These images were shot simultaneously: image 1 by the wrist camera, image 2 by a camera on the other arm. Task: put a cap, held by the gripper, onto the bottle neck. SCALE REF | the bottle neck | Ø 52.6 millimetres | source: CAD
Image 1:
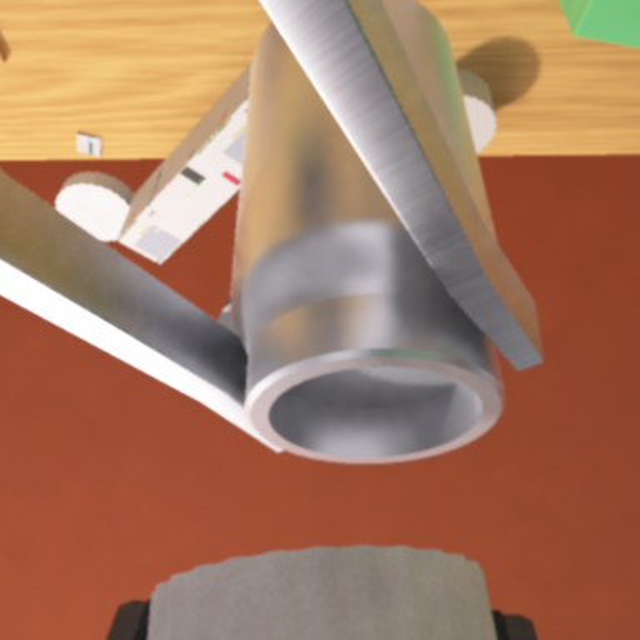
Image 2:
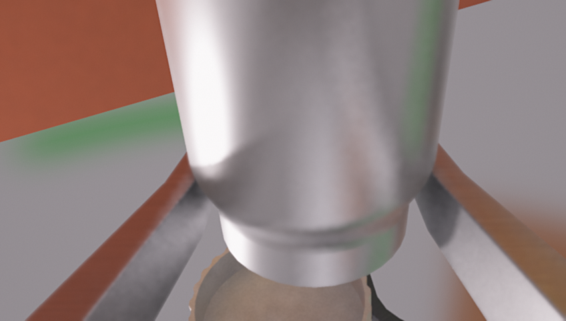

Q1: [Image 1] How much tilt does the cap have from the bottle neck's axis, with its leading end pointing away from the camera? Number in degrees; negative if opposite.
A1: 0
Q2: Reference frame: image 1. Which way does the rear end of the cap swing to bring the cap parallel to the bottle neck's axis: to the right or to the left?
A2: Left
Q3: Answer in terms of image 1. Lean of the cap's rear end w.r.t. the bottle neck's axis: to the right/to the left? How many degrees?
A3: 3° right
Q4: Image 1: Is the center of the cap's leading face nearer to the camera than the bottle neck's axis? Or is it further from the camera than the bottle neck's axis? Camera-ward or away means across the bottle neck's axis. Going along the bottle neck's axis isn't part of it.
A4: Further
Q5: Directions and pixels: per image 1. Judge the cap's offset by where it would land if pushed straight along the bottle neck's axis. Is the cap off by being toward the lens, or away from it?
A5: Away from the lens, 4 mm.
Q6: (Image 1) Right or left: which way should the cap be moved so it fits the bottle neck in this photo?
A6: right
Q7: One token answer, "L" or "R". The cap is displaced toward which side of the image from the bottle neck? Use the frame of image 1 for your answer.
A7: L
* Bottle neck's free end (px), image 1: [374, 417]
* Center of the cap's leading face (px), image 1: [318, 589]
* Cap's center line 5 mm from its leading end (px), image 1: [320, 621]
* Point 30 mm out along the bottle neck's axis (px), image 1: [385, 580]
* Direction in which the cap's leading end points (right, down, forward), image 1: [-0.06, -0.78, 0.63]
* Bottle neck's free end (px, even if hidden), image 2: [313, 217]
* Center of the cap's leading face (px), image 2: [278, 297]
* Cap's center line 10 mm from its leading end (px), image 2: [282, 315]
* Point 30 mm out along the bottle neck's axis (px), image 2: [315, 285]
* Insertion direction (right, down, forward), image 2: [-0.06, -0.80, -0.60]
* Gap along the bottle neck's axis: 30 mm
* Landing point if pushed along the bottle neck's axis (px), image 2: [272, 228]
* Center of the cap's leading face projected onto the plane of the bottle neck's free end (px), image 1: [317, 427]
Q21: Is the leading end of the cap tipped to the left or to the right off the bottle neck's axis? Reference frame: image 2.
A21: Left
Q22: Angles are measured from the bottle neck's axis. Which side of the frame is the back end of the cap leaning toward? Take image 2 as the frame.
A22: Right
